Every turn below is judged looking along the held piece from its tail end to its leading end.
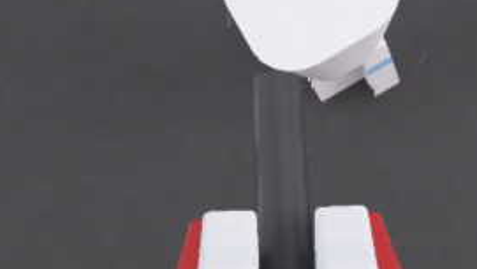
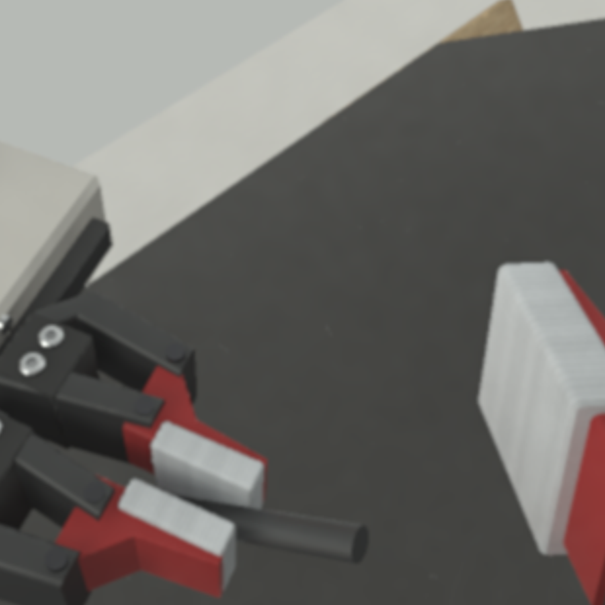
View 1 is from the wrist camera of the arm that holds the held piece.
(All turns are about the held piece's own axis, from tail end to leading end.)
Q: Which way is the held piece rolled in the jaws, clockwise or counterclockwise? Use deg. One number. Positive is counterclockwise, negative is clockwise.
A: 0
